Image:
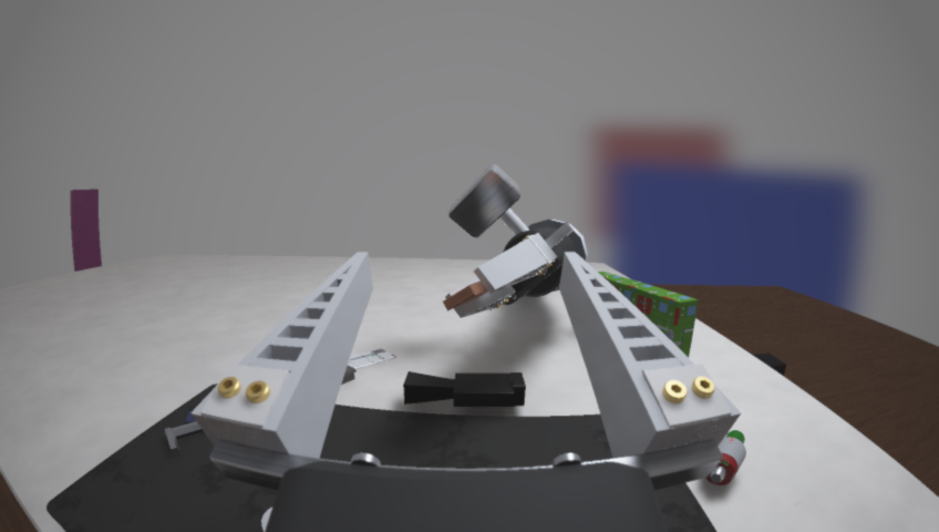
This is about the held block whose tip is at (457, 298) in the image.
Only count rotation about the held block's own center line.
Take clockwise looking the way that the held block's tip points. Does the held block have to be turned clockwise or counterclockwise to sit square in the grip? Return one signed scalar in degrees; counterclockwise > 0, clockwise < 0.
-9
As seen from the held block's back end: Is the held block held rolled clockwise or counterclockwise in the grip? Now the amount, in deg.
Counterclockwise, 9°
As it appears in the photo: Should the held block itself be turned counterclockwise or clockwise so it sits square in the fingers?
Counterclockwise
